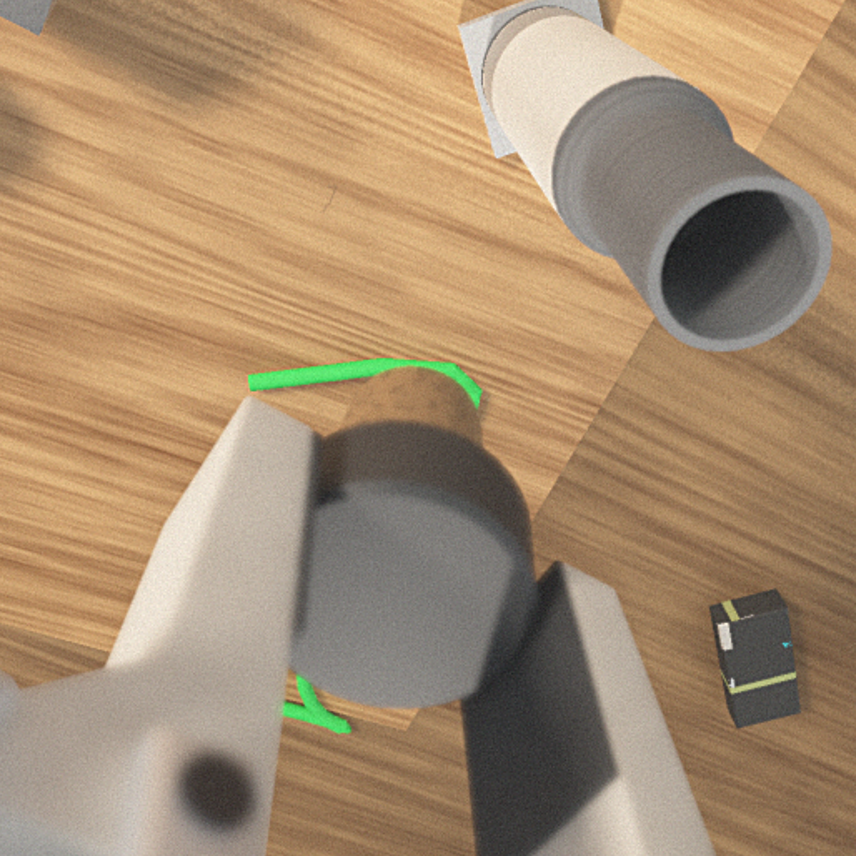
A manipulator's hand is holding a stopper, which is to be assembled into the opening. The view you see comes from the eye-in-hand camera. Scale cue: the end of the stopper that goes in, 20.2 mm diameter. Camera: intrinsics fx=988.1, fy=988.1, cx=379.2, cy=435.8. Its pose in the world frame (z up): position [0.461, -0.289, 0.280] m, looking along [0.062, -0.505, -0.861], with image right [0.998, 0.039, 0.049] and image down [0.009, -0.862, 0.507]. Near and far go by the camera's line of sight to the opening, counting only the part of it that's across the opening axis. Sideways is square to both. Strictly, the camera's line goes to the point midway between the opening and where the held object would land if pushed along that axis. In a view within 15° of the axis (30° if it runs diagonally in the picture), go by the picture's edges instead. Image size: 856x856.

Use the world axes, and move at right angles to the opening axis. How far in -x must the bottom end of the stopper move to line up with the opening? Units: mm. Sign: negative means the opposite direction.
-42.2

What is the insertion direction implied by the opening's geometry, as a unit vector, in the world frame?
[0.00, 0.00, -1.00]

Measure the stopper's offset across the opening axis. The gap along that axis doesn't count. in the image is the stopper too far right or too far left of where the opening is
too far left

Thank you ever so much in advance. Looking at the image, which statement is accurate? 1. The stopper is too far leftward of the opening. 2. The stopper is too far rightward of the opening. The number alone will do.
1

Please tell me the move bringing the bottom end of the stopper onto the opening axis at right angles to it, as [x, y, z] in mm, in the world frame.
[42.2, 19.2, 0.0]

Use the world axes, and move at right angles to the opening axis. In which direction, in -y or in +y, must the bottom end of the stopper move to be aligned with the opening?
+y

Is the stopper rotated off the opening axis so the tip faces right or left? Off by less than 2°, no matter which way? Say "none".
Right

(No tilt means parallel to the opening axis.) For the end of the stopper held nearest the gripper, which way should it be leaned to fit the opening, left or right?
right

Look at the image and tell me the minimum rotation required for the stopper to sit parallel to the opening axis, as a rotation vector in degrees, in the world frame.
[1, 8, 0]

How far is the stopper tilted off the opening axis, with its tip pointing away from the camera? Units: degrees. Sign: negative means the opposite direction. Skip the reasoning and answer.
4.8

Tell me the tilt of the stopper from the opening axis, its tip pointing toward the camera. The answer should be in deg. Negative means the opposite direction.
-4.8
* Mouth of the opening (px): (739, 268)
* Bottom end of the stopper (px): (412, 426)
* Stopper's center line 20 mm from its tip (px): (402, 511)
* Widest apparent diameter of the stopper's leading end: 133 px
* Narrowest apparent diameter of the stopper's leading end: 116 px
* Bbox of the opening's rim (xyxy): [660, 189, 819, 340]
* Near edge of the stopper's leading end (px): (380, 372)
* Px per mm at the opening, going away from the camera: 6.8
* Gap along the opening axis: 8.7 mm
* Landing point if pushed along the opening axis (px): (407, 394)
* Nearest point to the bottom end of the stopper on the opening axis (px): (765, 293)
